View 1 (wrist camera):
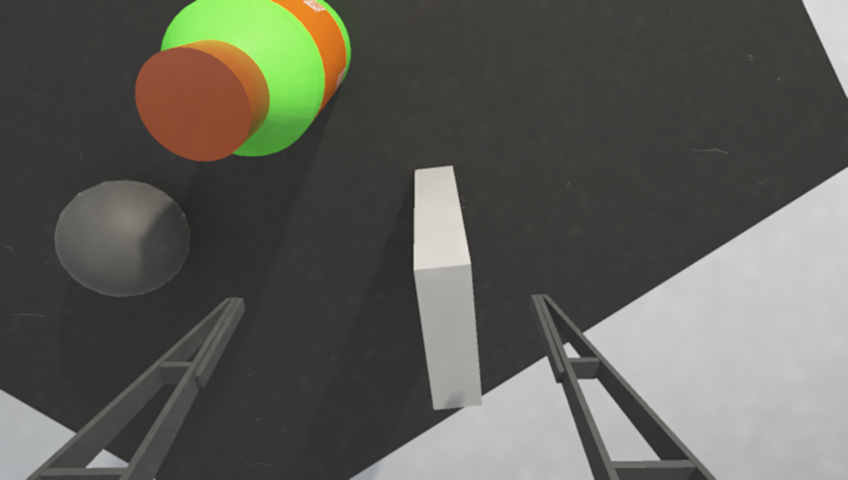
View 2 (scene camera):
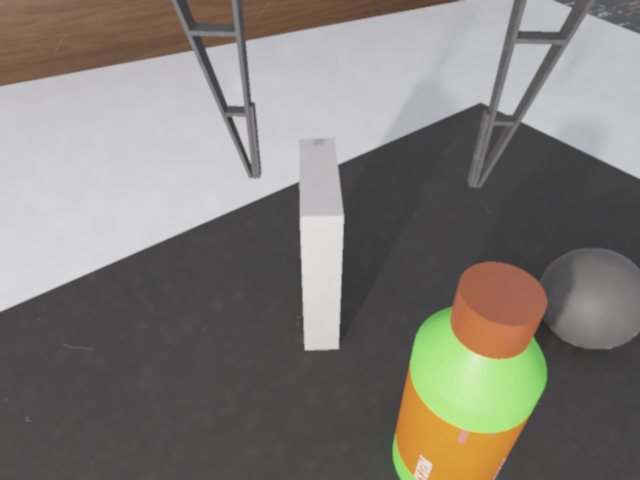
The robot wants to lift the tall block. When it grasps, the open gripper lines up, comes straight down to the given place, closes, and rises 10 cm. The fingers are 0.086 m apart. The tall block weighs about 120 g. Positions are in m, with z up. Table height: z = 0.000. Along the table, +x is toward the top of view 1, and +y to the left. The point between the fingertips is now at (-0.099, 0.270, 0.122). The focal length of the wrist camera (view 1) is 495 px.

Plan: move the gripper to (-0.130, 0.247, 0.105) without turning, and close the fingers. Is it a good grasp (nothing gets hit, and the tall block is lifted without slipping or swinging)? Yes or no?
No
